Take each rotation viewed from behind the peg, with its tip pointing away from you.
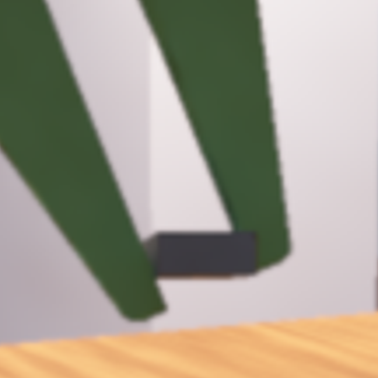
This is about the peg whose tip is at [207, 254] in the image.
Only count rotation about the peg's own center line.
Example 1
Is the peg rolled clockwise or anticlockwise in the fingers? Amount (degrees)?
Anticlockwise, 22°

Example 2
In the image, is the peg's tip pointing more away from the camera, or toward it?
Toward
